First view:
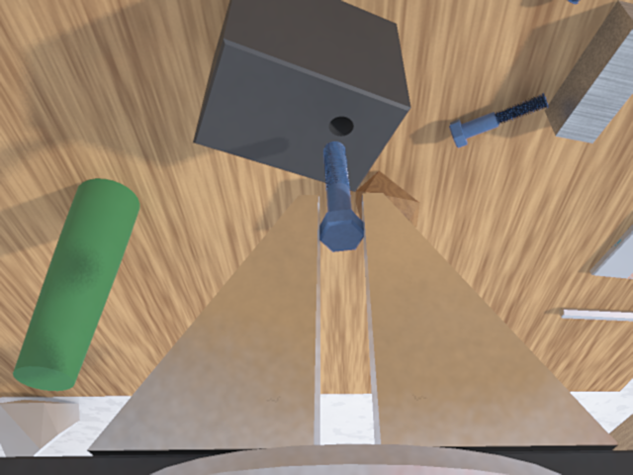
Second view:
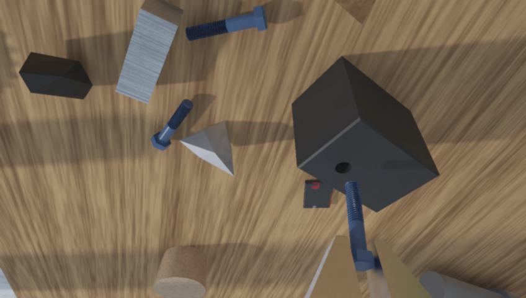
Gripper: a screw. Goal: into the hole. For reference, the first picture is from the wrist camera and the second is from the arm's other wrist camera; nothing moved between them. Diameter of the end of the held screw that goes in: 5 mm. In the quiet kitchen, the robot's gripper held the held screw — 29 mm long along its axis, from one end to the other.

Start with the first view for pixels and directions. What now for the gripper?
Tilt the screw's rear end 2 deg left and 7 deg to the far side, pivoting on its leading end. Shift the screw 1.8 mm right. Then push it straight in.

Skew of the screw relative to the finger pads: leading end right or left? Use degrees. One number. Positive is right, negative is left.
-2
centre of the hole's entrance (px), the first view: [341, 126]
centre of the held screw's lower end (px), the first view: [334, 150]
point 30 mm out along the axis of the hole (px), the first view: [344, 223]
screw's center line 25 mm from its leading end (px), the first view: [341, 224]
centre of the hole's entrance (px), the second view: [343, 167]
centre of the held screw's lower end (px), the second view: [352, 184]
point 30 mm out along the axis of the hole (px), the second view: [358, 242]
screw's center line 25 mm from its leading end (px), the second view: [359, 254]
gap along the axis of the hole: 7.8 mm
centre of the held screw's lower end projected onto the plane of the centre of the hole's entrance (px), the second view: [348, 167]
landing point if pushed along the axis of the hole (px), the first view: [333, 128]

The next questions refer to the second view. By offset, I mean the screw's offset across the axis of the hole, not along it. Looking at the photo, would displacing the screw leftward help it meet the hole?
Yes
